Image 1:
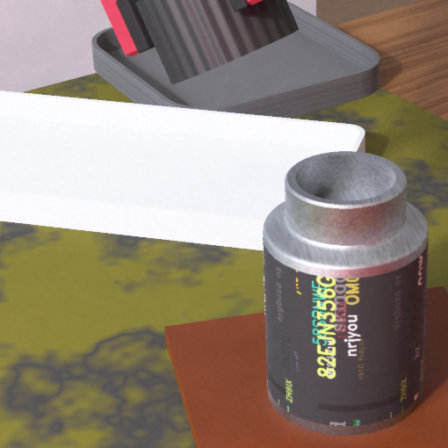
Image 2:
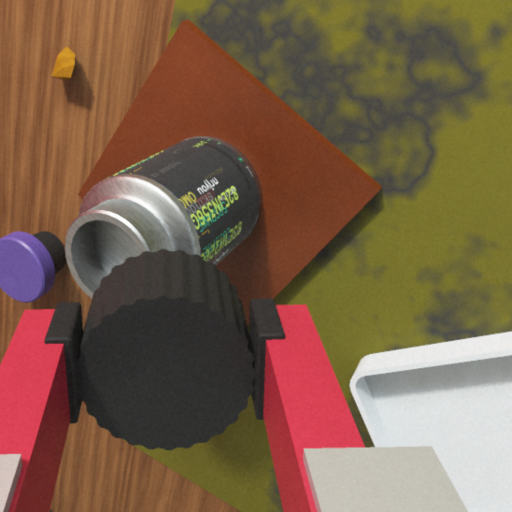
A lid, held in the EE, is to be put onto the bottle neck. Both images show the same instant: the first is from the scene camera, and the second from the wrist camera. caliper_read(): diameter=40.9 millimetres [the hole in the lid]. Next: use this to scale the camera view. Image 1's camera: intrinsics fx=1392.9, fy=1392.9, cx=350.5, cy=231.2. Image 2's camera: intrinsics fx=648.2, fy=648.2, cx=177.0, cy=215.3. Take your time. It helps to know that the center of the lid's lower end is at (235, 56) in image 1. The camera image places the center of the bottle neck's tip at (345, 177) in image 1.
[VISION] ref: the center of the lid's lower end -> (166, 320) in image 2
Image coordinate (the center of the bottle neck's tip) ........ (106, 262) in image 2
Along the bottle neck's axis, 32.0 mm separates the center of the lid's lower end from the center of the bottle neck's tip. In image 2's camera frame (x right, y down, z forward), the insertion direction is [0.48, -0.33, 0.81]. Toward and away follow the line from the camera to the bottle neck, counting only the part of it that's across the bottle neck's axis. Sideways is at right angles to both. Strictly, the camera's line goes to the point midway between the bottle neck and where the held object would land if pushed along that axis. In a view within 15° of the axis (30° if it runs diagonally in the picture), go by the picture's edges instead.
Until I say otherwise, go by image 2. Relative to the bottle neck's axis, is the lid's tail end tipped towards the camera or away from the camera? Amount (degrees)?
23° towards
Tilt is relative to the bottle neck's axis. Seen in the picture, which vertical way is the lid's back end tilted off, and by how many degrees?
Down, 19°
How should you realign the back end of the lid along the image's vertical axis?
Tilt it up
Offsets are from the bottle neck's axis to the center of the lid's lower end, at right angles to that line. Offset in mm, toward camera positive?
34.5 mm
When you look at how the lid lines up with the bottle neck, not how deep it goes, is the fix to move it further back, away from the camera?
Yes
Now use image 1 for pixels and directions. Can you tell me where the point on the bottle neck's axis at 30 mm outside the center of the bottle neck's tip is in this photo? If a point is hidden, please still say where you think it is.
(346, 92)
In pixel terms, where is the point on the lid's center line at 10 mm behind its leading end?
(223, 28)
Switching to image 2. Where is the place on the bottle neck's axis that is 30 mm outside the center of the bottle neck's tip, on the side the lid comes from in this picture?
(55, 297)
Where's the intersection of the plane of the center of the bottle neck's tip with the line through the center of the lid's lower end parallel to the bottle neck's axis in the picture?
(213, 276)
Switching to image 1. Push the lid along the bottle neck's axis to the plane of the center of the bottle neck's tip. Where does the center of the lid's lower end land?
(239, 144)
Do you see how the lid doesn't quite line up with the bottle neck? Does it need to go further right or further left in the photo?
It needs to go further right.
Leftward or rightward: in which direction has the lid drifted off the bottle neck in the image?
Leftward
